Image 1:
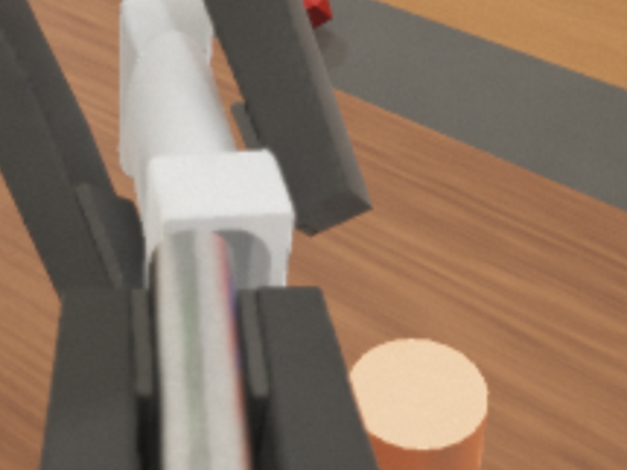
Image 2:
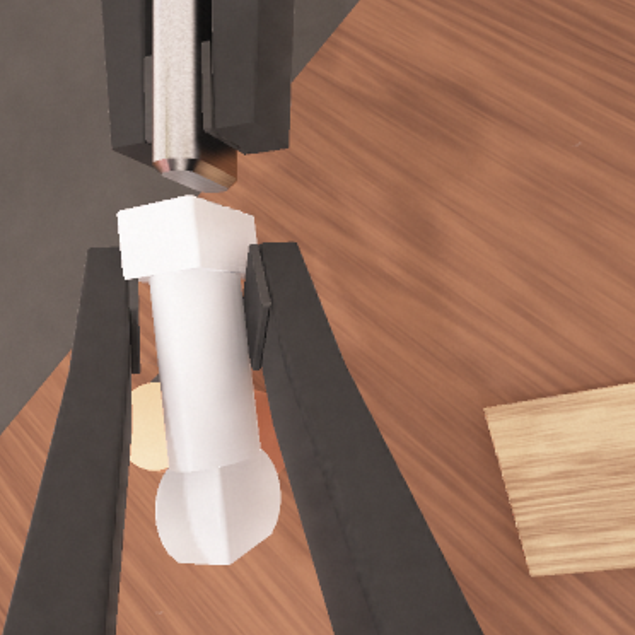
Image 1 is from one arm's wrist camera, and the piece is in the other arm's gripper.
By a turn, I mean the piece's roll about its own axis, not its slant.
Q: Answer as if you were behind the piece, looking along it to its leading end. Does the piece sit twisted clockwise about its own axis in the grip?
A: No

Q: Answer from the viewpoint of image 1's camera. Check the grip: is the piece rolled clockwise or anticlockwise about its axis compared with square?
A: Clockwise
